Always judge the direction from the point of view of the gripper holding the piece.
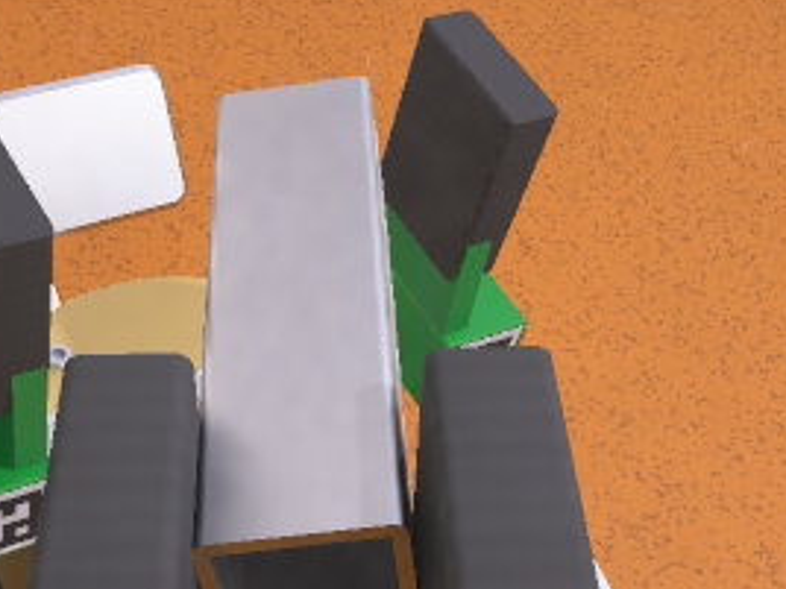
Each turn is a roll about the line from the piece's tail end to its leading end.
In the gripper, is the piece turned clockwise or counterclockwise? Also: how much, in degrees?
counterclockwise, 8 degrees
